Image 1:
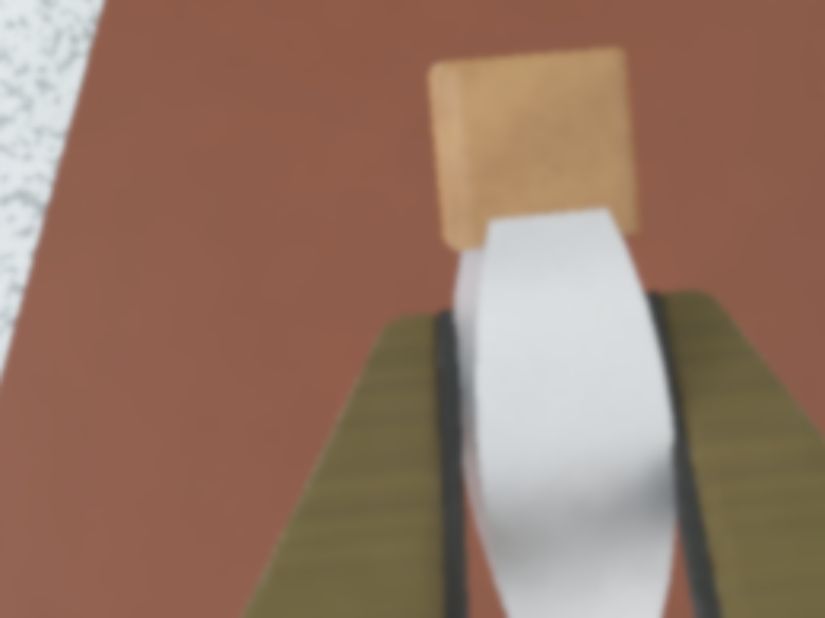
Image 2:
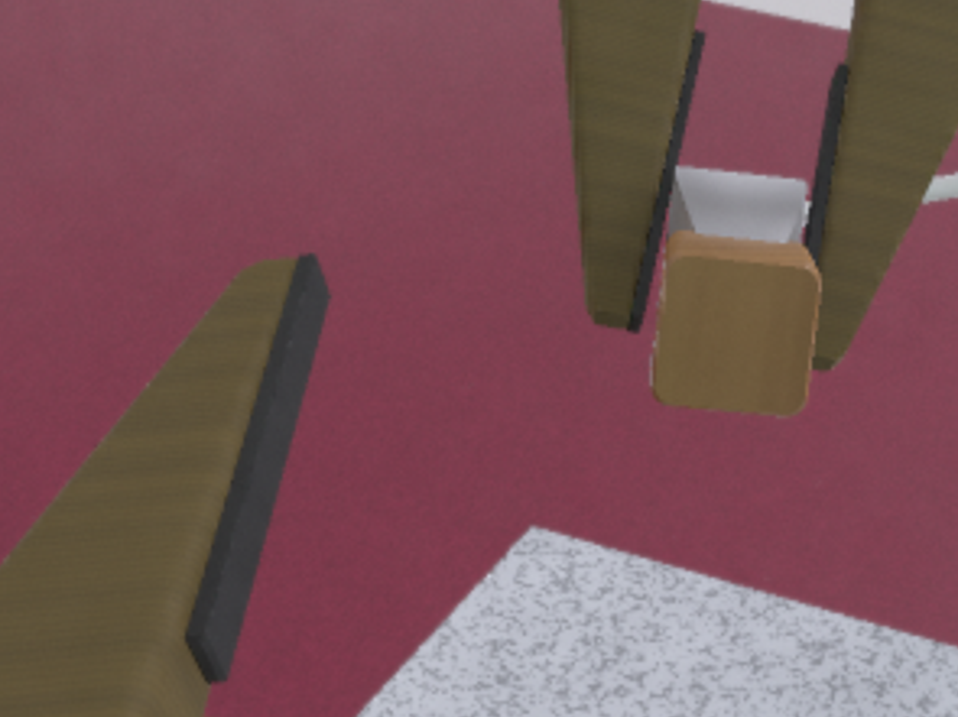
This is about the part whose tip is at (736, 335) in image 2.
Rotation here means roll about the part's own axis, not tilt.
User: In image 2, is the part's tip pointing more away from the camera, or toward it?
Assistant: toward

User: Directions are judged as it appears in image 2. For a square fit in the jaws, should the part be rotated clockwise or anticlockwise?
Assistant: clockwise

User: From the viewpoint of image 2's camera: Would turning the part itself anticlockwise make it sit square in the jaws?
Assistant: no

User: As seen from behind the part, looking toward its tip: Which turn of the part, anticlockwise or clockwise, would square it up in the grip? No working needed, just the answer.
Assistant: anticlockwise

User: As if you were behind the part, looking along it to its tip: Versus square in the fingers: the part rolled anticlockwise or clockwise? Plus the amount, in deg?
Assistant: clockwise, 6°
